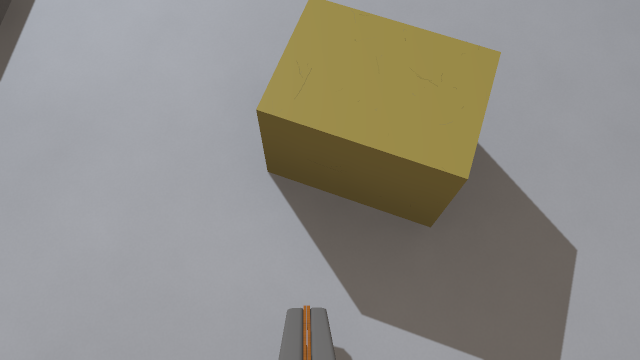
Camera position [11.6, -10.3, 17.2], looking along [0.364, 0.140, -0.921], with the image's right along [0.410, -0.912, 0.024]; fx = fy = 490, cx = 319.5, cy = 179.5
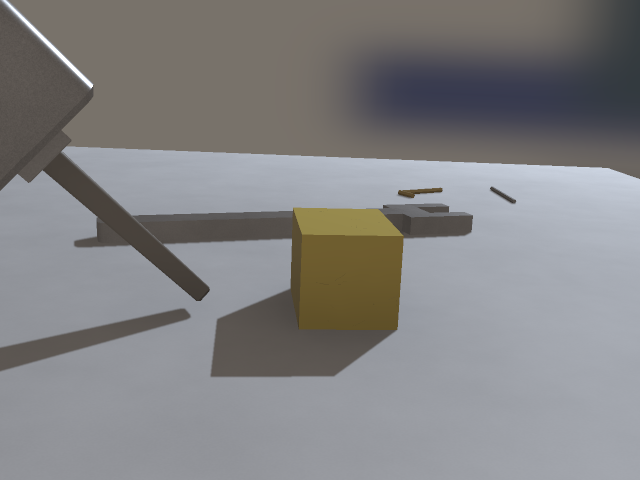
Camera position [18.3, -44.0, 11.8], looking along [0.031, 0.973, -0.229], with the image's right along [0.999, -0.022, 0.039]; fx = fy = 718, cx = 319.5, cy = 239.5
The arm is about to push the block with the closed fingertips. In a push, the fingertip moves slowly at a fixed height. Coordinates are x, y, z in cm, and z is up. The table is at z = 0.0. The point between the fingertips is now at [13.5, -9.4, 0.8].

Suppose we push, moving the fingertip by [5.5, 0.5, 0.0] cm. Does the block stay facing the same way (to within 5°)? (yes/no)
yes

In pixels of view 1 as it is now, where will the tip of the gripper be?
[357, 172]
